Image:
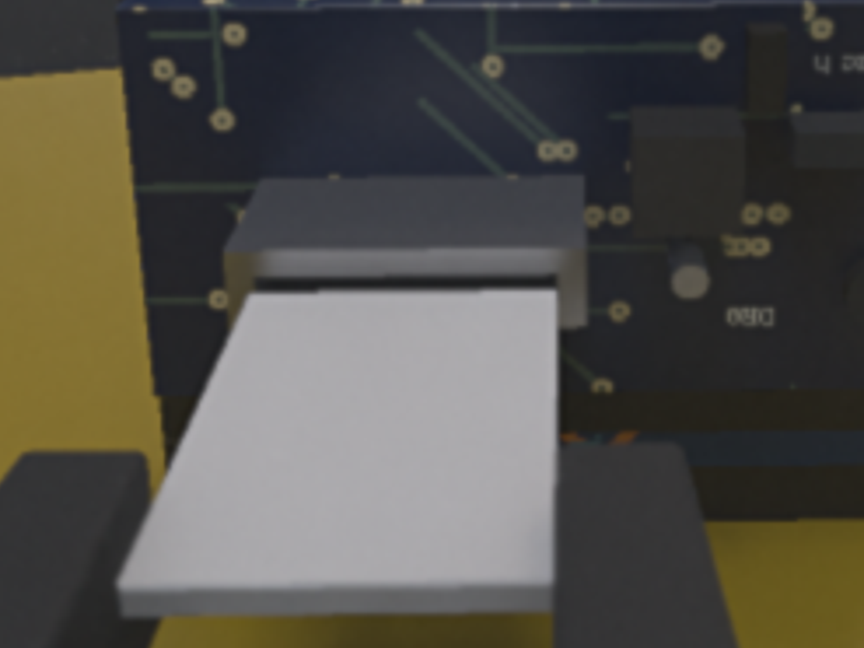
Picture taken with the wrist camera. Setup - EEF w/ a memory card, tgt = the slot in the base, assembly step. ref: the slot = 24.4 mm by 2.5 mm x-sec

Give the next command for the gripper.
It's lined up and straight, so guide it straight in.

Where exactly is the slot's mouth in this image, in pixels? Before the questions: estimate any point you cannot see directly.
(406, 289)

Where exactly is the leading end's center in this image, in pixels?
(404, 303)

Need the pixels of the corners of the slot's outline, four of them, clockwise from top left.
(253, 277), (557, 273), (558, 301), (255, 304)

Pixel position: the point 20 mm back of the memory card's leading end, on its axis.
(367, 463)

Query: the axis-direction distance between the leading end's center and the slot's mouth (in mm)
2.1

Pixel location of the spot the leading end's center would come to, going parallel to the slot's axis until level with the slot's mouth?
(407, 289)
